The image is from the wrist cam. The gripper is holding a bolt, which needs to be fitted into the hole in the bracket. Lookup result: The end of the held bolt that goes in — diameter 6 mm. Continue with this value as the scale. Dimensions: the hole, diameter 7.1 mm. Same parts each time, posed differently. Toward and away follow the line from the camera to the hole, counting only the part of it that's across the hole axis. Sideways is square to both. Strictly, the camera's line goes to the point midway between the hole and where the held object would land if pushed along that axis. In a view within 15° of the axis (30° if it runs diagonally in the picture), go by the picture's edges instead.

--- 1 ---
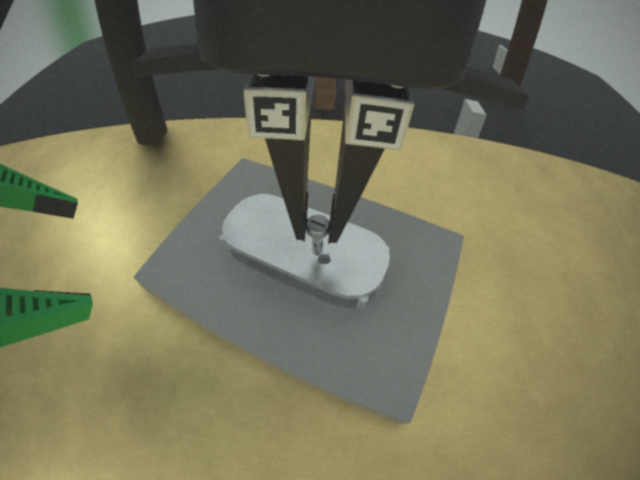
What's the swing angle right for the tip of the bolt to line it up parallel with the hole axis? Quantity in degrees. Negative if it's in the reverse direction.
0

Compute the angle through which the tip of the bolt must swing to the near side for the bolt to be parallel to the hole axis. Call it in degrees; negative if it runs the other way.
+6

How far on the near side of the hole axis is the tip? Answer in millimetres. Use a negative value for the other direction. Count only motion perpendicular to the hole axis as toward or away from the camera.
0
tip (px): (317, 251)
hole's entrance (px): (324, 258)

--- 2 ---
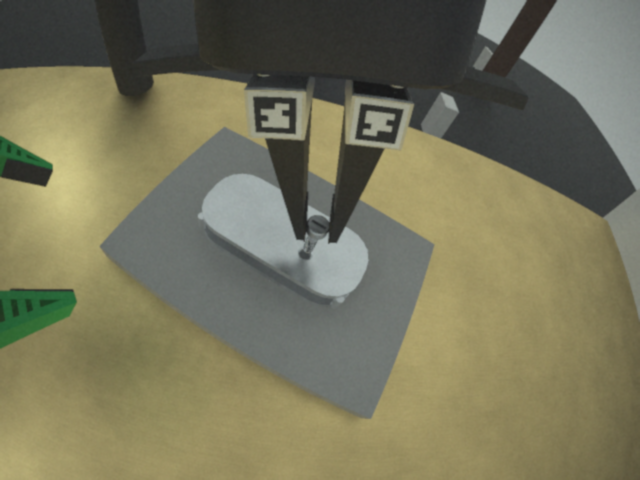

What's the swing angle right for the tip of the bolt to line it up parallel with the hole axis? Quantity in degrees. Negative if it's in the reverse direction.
0

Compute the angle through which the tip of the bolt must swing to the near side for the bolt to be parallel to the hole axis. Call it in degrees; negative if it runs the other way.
+4

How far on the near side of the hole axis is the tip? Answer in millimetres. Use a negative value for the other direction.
0
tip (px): (308, 248)
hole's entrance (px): (305, 253)

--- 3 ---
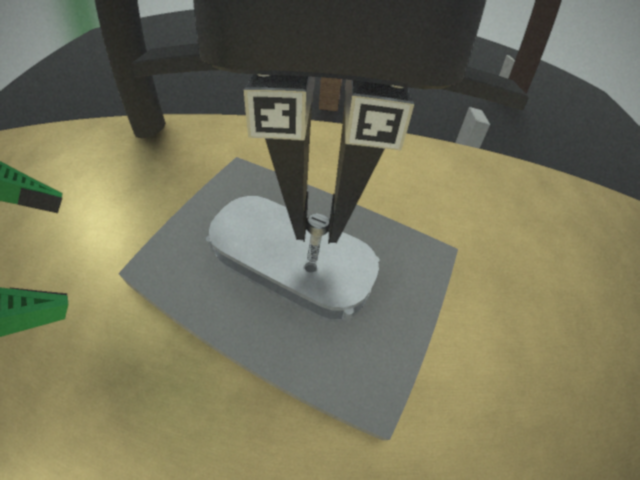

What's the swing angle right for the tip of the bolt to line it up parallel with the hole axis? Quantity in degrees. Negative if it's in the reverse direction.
+4

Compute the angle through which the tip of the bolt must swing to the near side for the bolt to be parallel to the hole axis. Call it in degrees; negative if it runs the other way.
-9

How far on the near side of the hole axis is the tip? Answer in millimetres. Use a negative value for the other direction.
-1
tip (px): (312, 259)
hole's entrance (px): (310, 266)

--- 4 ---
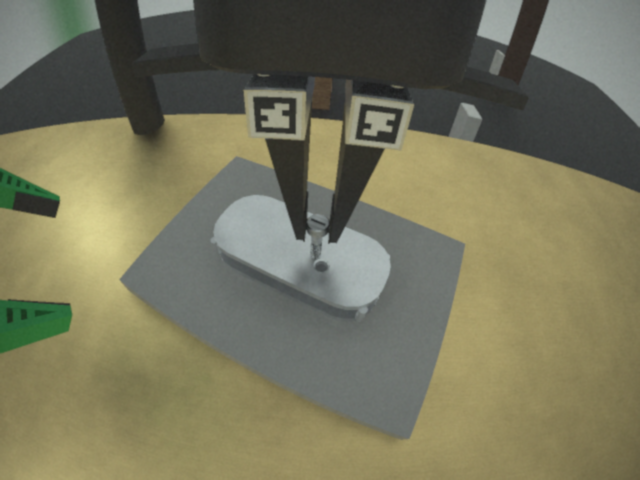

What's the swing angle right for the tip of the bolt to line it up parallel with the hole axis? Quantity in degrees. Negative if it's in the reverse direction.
0

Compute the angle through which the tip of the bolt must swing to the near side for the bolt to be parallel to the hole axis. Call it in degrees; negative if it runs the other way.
0

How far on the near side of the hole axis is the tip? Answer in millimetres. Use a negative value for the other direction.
-6
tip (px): (315, 254)
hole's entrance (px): (321, 265)
